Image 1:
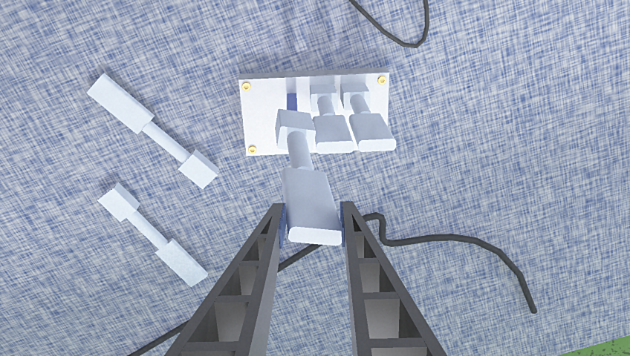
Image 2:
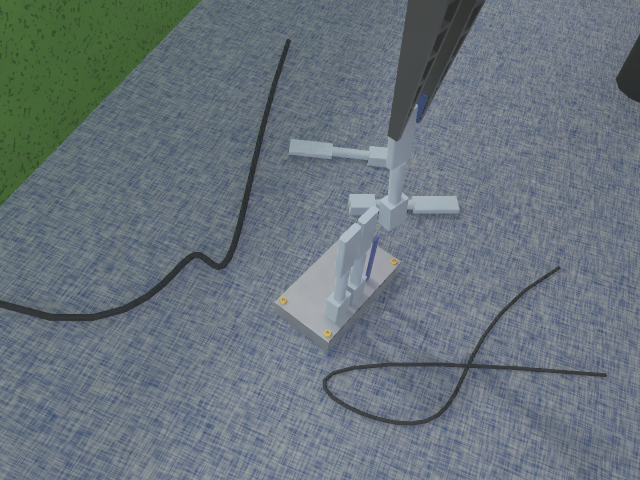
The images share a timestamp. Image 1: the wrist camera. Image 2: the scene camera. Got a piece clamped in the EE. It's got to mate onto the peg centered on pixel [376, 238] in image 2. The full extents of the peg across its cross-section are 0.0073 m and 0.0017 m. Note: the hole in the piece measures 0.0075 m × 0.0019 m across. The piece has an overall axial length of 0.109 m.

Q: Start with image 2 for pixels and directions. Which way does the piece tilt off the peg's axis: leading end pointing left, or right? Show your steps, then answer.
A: Leading end at (391, 220)
50 mm back along its center line: (396, 175)
If it were straight, that would be at (403, 175)
The difference has a component of 6.4 px left
At about 1.45 px/mm, that's 6.4 / 1.45 = 4.4 mm
Its rear end leans asin(4.4 / 50) = 5° that way, so its leading end points right
So: Right

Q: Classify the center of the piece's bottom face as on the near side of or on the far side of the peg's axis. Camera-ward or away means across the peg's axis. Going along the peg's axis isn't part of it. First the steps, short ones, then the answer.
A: Image 2: leading end at (391, 220), peg at (376, 238)
Image 1: leading end at (292, 121), peg at (292, 120)
Let g be the gap along the axis, d the offset away from image 2's camera, and s the offset to the right in image 2
s ≈ 8.3 mm
In image 2 it looks 15.6 mm out along the axis: 0.63 g + 0.78 d - 0.01 s = 15.6
In image 1 it looks 0.2 mm across the axis (right is positive): -0.9 d - 0.44 s = 0.2
Solving: g = 30.2 mm, d = -4.3 mm
So: Near side

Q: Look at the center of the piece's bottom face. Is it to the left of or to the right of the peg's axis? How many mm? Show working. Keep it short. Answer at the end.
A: Leading end at (391, 220), peg at (376, 238)
Gap along the axis ≈ 30.5 mm
Pushed straight on, it lands at (385, 244)
Its miss has a component of 10.4 px right
Scale that way ≈ 1.26 px/mm
Offset = 10.4 / 1.26 = 8.3 mm
So: Right, 8.3 mm

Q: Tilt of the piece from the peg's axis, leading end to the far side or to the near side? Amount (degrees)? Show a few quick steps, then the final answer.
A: If it were straight, the piece would be seen about 41° from end-on
It's seen about 39° from end-on
Its rear end leans 41 - 39 = 2° to the near side, so its leading end points to the far side
So: Far side, 2 degrees

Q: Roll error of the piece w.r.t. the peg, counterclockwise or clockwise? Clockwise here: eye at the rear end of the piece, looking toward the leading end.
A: Clockwise

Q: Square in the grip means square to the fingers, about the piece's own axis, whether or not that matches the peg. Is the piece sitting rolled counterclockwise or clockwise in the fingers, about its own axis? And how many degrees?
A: Clockwise, 13 degrees

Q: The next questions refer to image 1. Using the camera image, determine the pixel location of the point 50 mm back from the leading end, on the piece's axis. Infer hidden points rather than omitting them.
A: (301, 162)

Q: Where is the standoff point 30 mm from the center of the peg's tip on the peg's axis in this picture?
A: (292, 137)

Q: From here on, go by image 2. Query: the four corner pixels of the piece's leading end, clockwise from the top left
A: (377, 221), (395, 210), (406, 219), (388, 231)

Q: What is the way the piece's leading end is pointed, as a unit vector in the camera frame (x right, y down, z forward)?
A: [0.02, 0.60, 0.80]

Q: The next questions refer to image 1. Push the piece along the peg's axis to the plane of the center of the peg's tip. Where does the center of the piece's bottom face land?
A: (292, 105)
